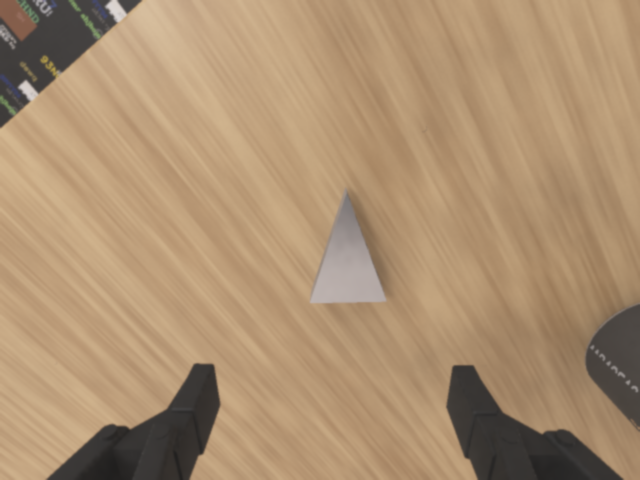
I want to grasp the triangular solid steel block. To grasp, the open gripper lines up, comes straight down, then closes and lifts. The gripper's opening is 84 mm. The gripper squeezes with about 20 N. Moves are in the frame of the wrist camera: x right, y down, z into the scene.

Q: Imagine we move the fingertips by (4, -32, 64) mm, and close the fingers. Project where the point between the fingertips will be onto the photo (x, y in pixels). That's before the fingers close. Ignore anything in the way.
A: (335, 278)

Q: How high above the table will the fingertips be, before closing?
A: 23 mm

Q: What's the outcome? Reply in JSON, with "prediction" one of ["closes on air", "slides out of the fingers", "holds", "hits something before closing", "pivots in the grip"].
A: {"prediction": "closes on air"}
